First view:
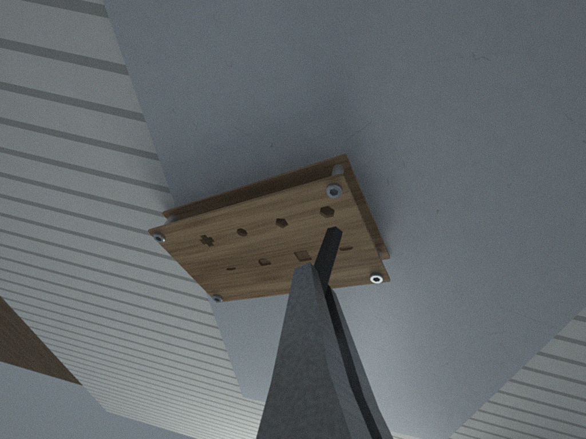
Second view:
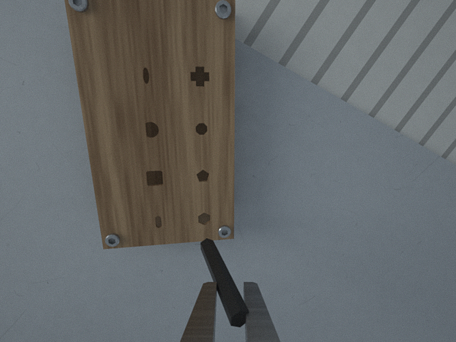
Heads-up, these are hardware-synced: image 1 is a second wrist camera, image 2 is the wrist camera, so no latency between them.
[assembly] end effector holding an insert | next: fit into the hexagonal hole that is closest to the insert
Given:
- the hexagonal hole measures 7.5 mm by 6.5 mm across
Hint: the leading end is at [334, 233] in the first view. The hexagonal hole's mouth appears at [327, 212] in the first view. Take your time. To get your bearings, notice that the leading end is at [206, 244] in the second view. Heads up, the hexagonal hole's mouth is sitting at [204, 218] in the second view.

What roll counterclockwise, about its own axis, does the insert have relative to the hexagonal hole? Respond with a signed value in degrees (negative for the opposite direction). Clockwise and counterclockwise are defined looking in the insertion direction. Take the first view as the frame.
0
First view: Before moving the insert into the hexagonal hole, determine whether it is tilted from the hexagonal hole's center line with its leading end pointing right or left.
right
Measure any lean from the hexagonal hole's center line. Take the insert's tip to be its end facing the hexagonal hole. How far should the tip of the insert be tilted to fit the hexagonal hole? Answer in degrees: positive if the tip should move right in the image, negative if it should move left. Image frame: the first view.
-5°
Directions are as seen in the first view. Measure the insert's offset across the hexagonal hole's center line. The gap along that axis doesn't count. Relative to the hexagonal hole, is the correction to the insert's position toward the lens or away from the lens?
Away from the lens
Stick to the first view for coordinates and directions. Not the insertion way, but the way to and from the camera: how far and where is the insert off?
3 mm too close to the camera
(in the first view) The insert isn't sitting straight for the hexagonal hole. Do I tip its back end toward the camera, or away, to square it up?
Away
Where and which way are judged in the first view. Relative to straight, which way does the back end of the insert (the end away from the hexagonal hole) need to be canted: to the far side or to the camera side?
Far side
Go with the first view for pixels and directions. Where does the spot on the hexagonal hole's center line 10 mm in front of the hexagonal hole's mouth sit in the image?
[323, 227]
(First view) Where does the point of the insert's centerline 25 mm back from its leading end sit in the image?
[321, 273]
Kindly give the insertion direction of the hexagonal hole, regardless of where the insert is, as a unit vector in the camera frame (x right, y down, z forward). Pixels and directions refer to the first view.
[0.21, -0.65, 0.73]
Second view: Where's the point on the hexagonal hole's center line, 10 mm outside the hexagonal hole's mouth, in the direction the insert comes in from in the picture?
[205, 228]
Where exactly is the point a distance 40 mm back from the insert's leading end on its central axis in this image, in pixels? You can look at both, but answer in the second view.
[235, 308]
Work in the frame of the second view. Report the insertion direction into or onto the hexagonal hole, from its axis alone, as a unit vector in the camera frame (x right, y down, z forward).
[-0.15, -0.26, 0.95]
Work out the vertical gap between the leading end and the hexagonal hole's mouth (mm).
16 mm
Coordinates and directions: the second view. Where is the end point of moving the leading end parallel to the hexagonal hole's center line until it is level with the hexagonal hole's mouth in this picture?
[205, 228]
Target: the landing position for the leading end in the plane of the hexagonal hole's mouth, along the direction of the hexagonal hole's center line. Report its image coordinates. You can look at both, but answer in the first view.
[338, 208]
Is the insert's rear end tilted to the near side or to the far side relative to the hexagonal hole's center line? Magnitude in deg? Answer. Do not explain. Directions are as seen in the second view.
far side, 1°
